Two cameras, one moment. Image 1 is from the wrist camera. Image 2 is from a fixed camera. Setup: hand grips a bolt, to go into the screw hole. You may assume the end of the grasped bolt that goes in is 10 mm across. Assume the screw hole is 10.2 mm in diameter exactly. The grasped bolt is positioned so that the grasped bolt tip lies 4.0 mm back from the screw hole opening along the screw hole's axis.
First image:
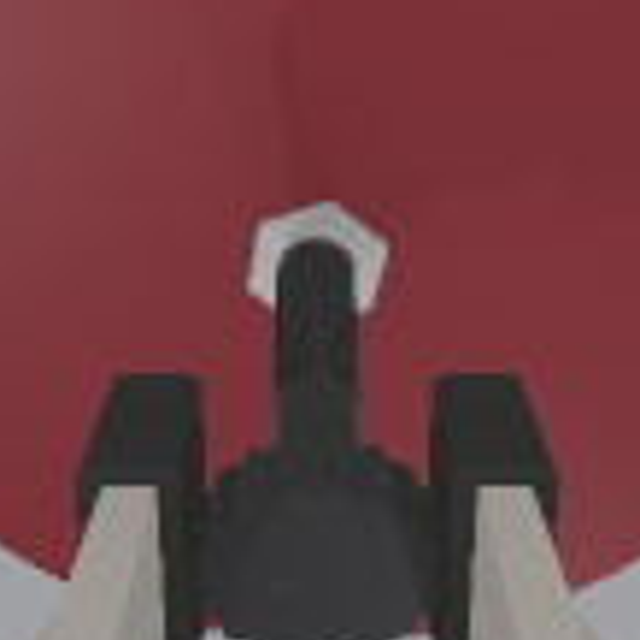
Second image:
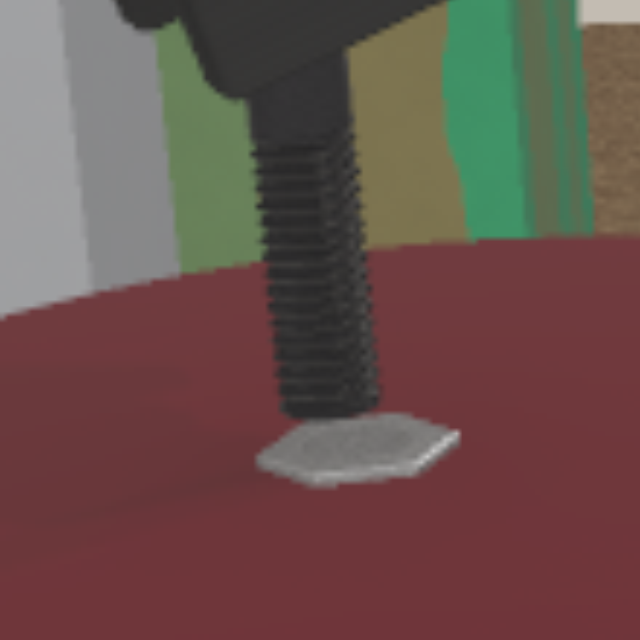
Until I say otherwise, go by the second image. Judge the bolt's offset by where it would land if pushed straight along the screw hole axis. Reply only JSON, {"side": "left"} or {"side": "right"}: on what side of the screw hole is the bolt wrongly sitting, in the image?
{"side": "left"}
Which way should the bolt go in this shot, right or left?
It should go right.
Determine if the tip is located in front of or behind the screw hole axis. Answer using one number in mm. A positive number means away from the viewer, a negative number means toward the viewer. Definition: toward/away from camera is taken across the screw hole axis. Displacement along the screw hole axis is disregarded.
-0.7
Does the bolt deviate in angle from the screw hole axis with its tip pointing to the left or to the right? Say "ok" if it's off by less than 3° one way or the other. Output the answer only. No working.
ok
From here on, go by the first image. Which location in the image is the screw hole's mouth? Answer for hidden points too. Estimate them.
[316, 270]
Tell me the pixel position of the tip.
[315, 273]
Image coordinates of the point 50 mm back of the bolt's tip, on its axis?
[317, 564]
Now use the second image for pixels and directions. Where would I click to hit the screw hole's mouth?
[357, 442]
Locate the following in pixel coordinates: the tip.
[331, 406]
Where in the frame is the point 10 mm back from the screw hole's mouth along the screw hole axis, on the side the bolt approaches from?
[347, 339]
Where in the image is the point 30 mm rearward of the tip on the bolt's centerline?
[297, 90]
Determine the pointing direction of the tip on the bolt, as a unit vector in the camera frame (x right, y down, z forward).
[0.11, 0.92, 0.38]
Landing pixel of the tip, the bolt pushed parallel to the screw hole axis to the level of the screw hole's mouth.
[334, 446]
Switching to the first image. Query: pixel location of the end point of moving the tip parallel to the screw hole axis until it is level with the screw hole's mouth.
[315, 255]
